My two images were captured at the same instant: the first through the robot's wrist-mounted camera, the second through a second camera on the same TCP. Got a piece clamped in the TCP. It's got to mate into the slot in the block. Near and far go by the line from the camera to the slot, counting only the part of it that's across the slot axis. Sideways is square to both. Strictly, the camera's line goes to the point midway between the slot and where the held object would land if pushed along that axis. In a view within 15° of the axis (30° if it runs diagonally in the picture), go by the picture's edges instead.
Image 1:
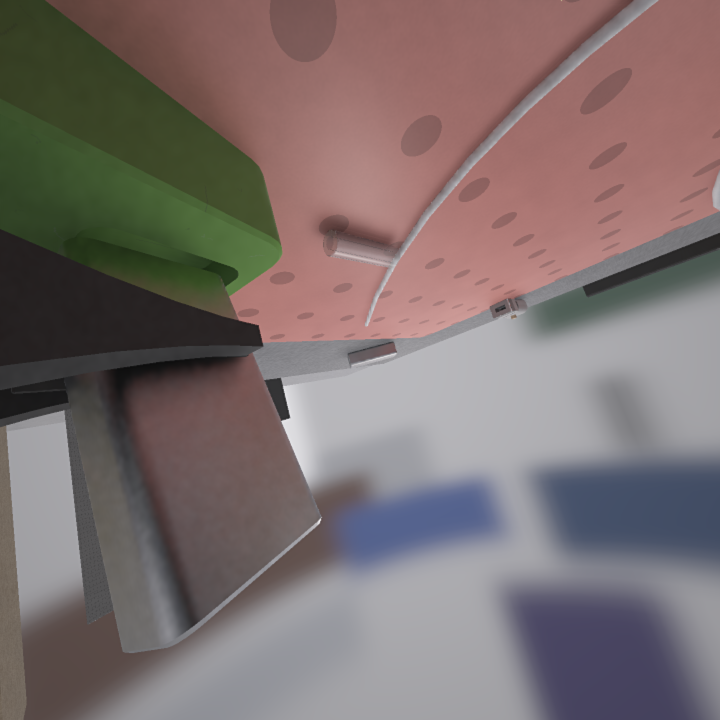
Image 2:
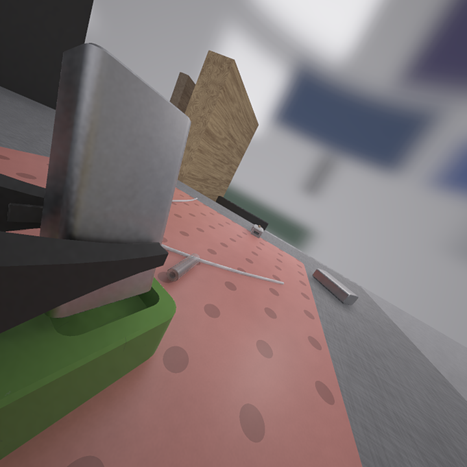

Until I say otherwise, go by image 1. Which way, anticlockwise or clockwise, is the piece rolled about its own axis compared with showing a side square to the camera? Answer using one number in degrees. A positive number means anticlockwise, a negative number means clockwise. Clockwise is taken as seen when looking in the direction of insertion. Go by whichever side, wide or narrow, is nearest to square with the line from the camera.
-29.9
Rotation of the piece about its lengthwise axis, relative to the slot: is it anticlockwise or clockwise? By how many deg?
0.0°
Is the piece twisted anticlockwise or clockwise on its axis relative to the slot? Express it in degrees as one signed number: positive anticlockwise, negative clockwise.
0.0
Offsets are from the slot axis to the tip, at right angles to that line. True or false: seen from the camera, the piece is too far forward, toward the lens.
True
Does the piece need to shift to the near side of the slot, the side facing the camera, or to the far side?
far
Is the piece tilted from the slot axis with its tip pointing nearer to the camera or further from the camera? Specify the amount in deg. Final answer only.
11.2° further
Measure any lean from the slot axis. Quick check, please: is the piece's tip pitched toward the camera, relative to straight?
No
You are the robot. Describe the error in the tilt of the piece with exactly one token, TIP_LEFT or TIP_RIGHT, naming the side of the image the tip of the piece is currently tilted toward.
TIP_LEFT
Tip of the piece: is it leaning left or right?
Left.
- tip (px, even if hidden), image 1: (146,282)
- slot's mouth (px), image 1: (162,272)
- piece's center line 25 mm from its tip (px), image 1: (180,384)
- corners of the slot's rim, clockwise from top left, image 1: (87,219), (246,271), (204,302), (51,273)
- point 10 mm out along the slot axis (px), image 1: (169,312)
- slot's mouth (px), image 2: (110,296)
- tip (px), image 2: (100,290)
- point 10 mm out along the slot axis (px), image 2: (119,273)
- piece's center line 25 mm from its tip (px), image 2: (115,216)
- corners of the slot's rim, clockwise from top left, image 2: (38,290), (138,271), (164,301), (60,343)
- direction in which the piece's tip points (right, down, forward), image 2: [-0.29, 0.95, 0.15]
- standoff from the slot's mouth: 3.8 mm
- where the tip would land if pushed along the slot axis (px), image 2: (97,299)
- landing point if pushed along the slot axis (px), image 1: (143,266)
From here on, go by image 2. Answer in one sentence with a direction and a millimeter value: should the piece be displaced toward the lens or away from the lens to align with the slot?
It should be displaced 1.8 mm away from the lens.
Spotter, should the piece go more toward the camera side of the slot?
No
